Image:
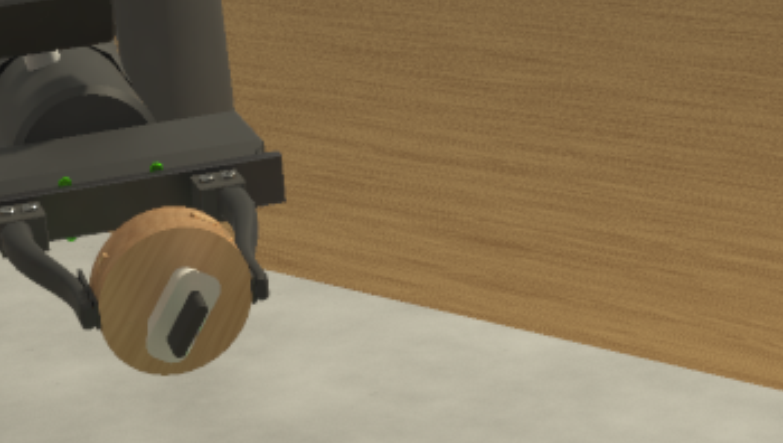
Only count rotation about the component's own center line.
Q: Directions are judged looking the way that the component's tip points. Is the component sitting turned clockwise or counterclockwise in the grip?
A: counterclockwise
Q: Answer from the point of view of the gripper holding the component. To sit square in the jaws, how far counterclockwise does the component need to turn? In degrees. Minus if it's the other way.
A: -32
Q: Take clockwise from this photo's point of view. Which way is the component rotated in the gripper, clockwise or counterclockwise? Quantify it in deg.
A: 32 deg clockwise
